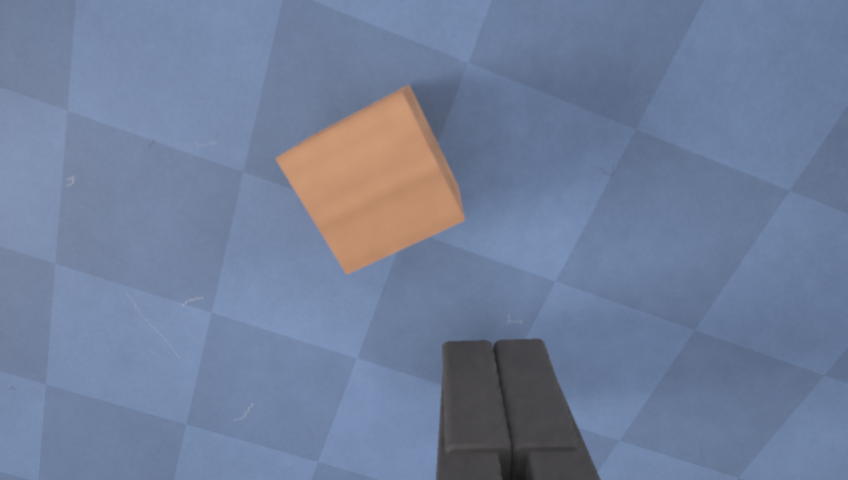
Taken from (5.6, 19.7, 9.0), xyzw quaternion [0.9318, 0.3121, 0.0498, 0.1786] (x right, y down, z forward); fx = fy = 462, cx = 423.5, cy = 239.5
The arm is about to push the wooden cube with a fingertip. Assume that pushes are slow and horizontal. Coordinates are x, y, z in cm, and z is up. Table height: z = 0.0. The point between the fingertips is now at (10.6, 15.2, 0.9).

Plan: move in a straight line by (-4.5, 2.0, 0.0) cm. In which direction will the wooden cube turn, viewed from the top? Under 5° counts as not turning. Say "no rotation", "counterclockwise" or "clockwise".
clockwise
